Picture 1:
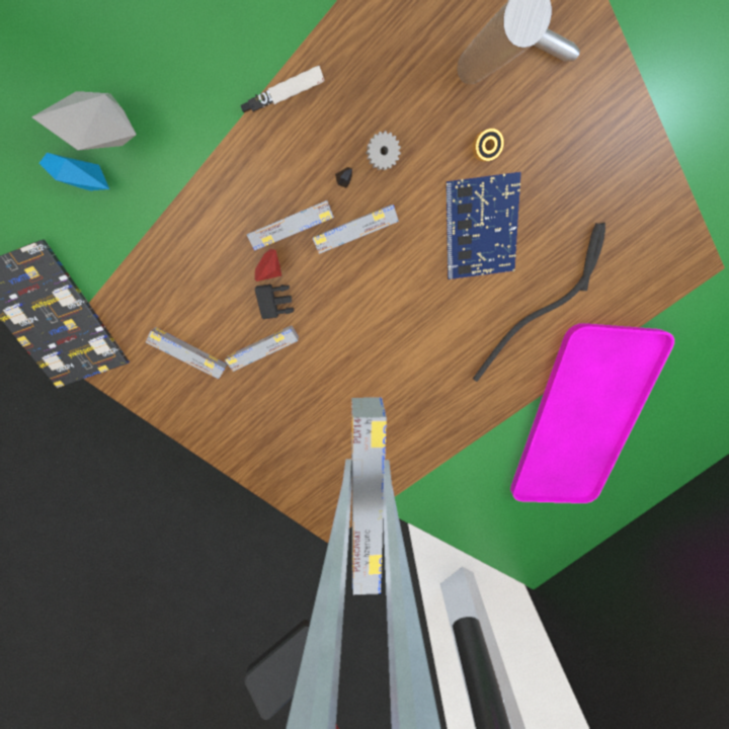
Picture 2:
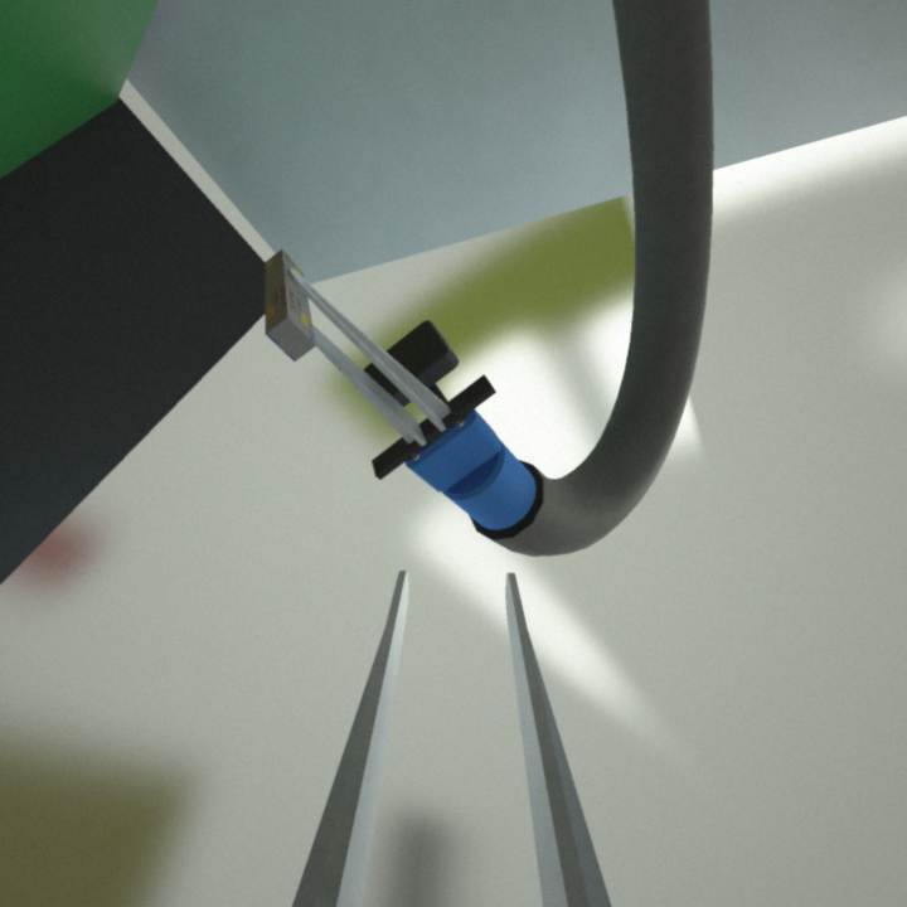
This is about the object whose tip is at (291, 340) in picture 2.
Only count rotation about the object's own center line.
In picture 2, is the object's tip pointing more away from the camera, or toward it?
Toward
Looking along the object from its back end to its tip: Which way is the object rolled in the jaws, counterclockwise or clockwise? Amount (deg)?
Counterclockwise, 4°
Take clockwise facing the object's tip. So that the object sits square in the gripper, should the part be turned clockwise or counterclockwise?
Counterclockwise
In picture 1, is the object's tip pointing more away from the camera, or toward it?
Away
